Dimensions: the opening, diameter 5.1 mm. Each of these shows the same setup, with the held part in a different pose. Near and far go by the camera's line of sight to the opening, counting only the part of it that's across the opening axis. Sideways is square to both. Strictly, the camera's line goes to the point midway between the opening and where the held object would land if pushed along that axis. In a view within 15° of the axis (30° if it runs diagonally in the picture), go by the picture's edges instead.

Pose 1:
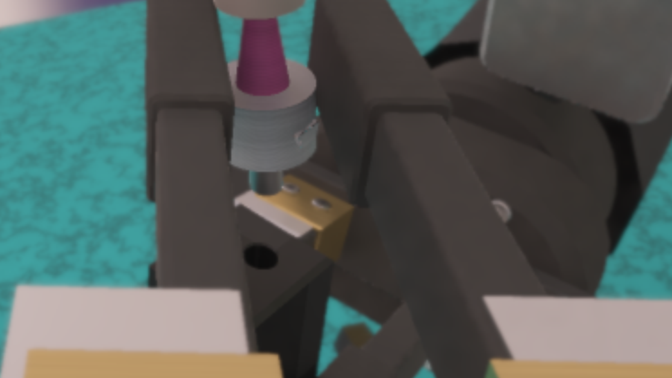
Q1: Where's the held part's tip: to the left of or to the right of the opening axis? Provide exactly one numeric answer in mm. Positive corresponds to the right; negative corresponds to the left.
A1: -0.2
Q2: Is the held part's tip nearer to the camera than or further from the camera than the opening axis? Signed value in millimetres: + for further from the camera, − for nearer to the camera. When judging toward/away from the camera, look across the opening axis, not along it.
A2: 1.9

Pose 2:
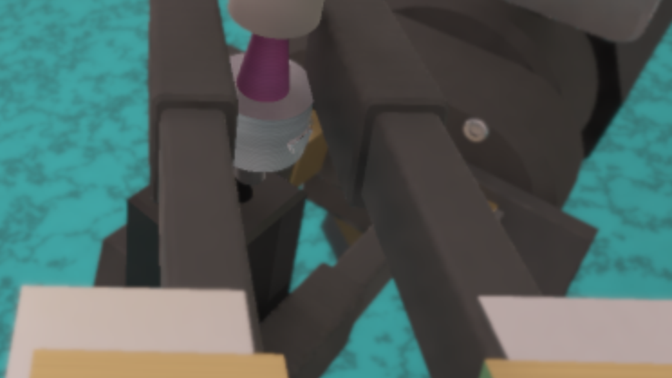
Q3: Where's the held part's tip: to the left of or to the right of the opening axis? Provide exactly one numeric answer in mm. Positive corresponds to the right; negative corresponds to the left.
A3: 1.7
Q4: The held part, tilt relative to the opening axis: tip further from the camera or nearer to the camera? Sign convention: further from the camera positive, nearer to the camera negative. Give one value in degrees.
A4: 2
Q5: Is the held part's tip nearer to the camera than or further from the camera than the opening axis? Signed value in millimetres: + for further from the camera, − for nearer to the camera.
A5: -0.2

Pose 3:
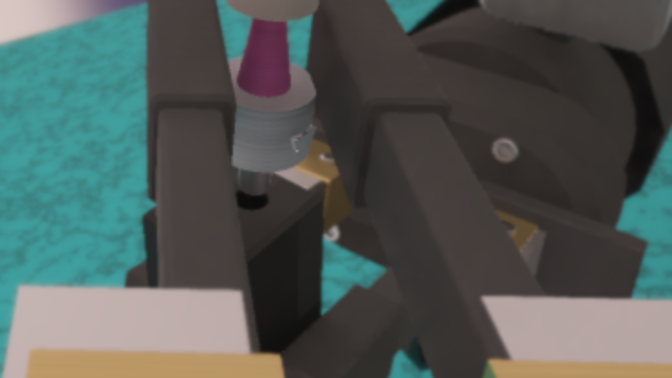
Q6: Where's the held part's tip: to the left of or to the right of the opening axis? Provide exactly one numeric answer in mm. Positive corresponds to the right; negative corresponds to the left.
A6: 0.4
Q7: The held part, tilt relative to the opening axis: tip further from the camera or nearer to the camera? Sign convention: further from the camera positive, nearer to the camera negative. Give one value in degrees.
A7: 1
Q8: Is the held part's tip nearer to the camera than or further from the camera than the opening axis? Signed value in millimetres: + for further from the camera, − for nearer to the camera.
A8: -2.9

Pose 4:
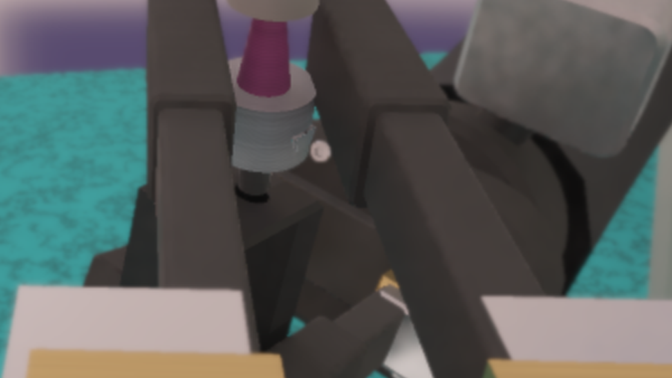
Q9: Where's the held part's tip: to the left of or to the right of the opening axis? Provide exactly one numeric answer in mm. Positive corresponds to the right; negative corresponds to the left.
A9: 0.0
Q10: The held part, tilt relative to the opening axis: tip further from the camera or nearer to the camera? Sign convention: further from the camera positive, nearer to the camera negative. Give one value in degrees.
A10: 9
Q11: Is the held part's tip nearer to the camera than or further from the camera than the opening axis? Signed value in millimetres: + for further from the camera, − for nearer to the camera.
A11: 0.0

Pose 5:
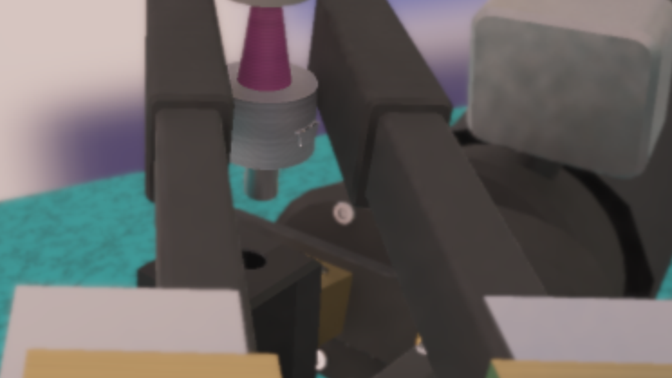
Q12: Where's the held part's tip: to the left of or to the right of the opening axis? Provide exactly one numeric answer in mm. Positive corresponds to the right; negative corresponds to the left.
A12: 1.4
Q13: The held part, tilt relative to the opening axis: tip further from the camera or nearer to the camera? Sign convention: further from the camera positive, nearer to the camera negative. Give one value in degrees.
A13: 6
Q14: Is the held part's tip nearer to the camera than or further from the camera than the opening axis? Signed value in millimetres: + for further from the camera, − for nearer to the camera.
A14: -2.9

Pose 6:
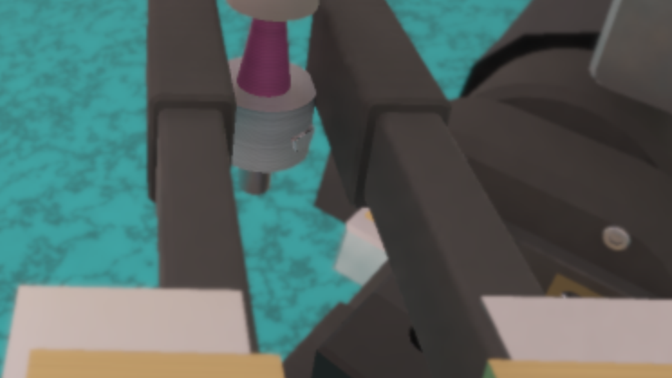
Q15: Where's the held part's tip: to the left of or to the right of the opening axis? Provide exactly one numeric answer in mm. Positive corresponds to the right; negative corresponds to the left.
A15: -27.2
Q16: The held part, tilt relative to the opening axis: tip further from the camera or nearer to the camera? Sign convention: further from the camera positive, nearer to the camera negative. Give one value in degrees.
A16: -5

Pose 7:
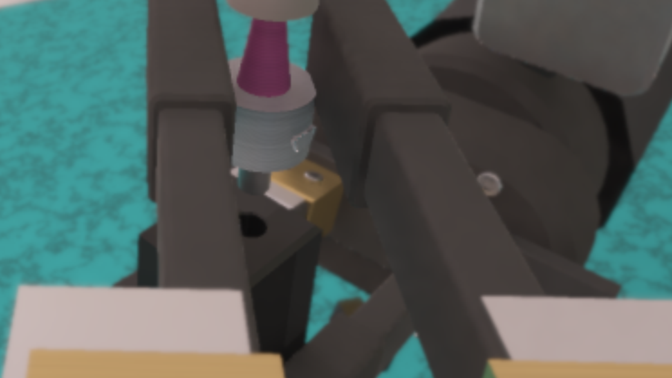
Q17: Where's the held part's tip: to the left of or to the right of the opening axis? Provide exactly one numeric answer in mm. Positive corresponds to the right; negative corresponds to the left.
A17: 0.0
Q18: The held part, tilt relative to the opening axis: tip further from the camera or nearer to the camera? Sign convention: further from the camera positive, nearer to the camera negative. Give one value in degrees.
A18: 0
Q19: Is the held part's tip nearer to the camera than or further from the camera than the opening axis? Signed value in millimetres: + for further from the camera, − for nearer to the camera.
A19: 0.0

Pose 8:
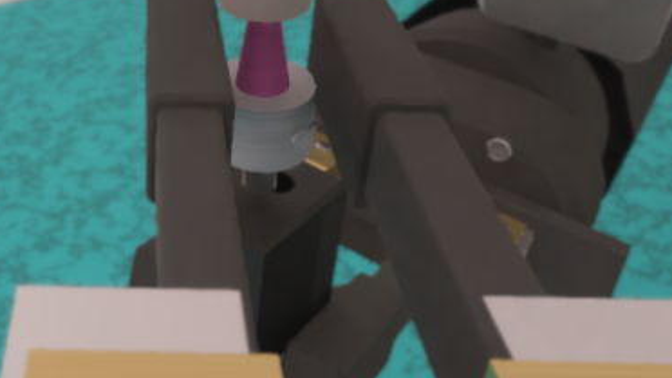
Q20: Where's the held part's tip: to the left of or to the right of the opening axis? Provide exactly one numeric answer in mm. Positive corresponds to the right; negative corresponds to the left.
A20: -2.4
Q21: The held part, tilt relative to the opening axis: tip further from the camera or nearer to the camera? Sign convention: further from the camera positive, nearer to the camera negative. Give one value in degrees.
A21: 1
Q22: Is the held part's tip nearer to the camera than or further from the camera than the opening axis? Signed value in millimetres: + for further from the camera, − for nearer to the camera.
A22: -3.9
